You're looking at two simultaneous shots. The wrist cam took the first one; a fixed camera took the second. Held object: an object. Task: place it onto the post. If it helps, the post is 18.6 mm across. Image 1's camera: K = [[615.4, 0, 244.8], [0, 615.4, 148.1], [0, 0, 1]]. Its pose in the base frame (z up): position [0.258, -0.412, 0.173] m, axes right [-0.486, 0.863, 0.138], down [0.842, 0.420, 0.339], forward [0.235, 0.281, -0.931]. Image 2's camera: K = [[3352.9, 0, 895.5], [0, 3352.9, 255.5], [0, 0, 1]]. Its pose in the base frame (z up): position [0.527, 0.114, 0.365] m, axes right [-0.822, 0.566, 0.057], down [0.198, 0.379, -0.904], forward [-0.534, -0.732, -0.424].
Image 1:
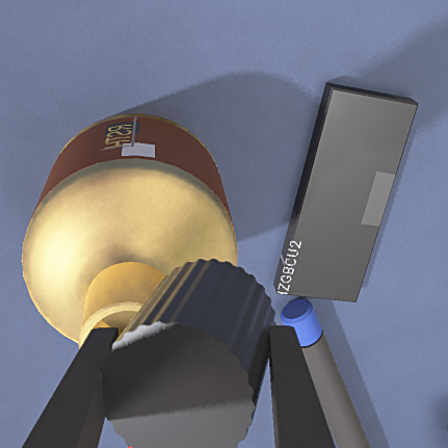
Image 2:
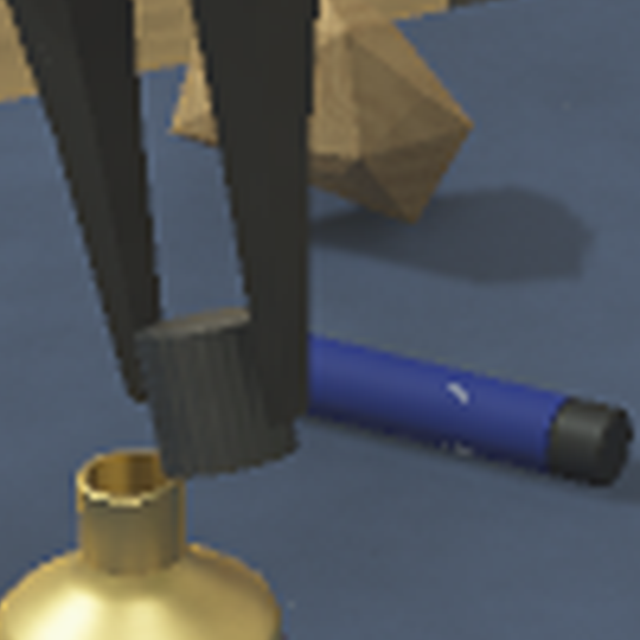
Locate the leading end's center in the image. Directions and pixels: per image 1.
(212, 318)
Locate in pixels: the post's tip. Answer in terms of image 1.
(127, 344)
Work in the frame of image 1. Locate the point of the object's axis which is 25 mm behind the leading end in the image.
(175, 396)
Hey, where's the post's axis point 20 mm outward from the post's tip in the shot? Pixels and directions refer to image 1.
(122, 420)
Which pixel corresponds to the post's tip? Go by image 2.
(130, 474)
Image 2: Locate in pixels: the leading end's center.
(231, 460)
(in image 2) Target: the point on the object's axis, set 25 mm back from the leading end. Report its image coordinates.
(204, 322)
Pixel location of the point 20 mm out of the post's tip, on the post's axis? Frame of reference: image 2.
(126, 373)
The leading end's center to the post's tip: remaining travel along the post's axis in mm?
4.3 mm
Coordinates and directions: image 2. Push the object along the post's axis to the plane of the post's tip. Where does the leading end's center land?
(231, 481)
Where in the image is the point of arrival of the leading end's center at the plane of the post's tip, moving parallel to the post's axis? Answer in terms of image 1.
(211, 305)
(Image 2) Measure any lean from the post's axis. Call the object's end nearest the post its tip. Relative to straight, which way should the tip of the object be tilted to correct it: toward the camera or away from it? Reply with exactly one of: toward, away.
away
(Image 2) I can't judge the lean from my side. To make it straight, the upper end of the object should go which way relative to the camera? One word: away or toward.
toward
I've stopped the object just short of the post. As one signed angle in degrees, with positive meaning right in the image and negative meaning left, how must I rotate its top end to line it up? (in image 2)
8.7°
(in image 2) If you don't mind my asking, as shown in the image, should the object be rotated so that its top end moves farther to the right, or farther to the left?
Its top end should move 8.7° farther to the right.
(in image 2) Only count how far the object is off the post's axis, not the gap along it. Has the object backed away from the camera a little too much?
No
